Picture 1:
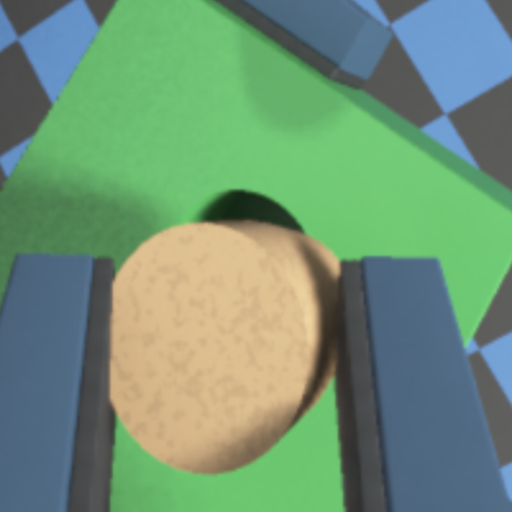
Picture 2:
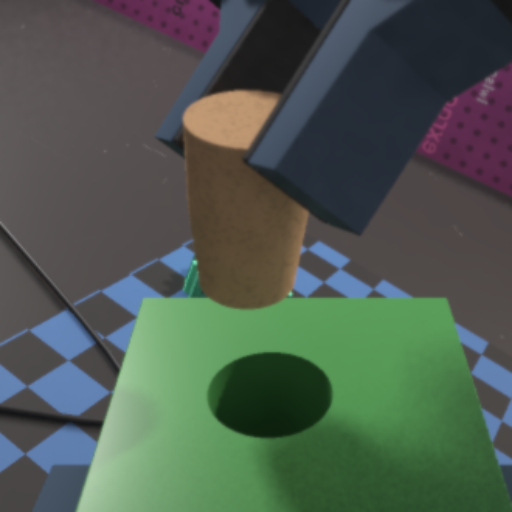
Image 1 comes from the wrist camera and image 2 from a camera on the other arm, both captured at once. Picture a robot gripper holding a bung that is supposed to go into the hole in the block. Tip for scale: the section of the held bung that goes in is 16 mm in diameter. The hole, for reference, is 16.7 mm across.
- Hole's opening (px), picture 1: [238, 278]
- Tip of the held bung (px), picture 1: [286, 307]
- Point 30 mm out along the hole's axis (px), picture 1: [160, 317]
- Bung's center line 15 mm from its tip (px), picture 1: [237, 328]
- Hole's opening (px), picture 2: [270, 392]
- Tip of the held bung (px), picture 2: [247, 278]
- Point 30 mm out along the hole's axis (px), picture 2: [267, 186]
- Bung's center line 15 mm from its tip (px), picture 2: [249, 182]
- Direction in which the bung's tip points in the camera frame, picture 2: [-0.04, 0.93, 0.37]
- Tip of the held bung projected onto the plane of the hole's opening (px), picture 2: [248, 359]
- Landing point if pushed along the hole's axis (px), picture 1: [309, 291]

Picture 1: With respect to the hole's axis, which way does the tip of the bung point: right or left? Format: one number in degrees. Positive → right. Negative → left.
5

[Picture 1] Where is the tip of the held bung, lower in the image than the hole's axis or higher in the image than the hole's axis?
Lower

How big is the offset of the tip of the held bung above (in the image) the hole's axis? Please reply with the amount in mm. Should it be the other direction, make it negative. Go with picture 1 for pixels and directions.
-1.0

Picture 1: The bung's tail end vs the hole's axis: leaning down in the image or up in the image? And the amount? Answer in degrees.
0°

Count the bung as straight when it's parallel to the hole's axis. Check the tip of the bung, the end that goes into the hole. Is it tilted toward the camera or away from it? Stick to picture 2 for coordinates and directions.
Away from it

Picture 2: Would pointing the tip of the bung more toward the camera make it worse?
No

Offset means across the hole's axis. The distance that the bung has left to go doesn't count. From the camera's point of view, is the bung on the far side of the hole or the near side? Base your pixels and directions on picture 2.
The far side
